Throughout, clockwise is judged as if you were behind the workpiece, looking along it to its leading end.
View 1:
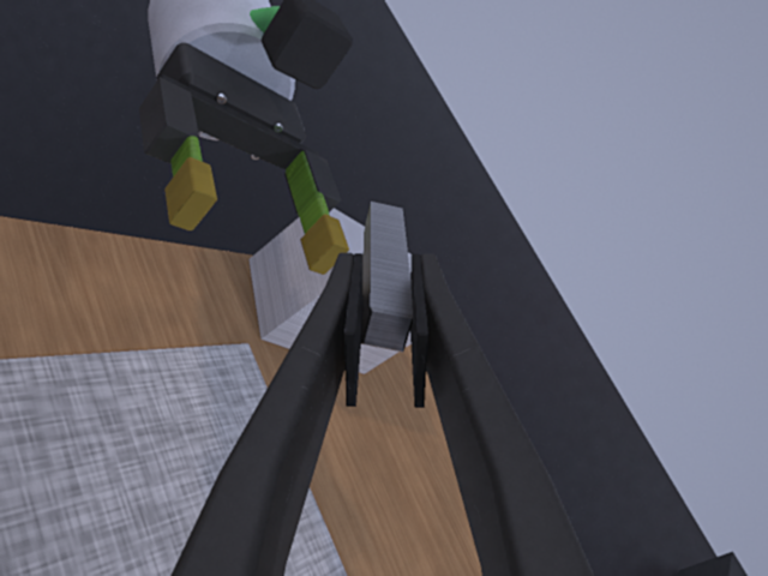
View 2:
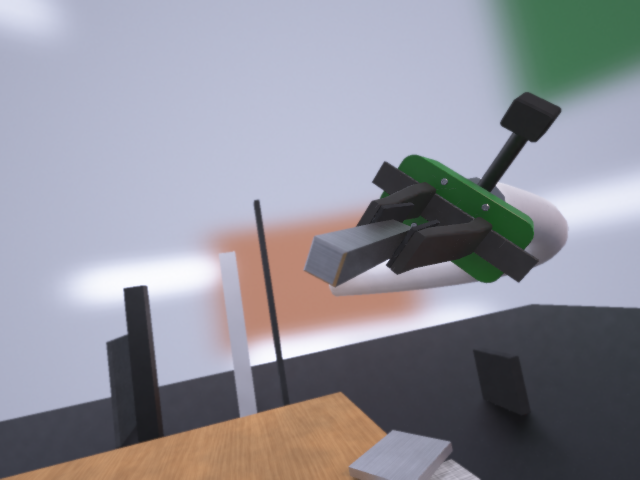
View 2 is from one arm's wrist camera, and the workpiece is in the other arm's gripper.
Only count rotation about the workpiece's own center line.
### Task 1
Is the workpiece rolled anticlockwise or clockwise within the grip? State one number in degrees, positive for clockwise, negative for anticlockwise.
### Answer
+13.1
